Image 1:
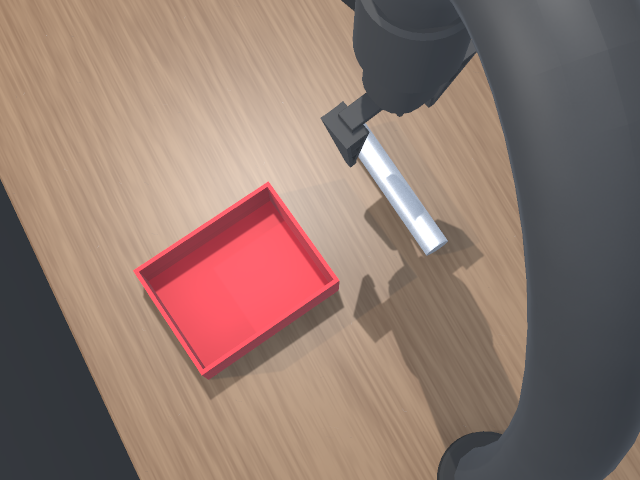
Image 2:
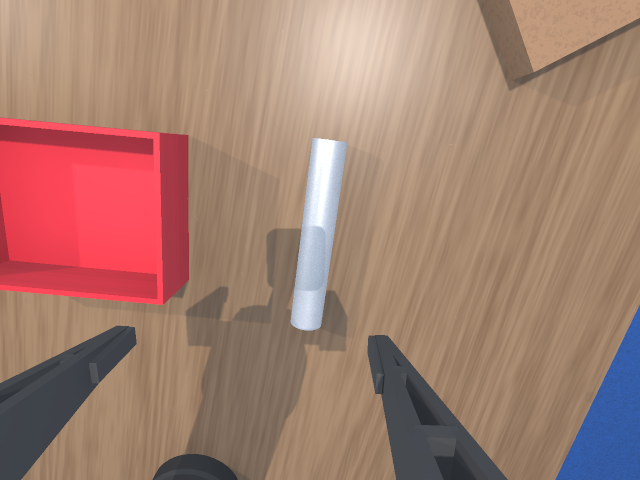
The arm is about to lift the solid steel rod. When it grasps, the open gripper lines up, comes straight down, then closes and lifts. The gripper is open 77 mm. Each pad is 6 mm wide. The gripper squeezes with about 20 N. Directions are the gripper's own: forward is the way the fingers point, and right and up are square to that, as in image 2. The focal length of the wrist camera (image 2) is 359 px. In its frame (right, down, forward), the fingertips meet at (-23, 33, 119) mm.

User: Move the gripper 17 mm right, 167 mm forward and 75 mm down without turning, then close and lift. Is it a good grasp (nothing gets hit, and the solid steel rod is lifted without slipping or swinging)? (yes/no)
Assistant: no
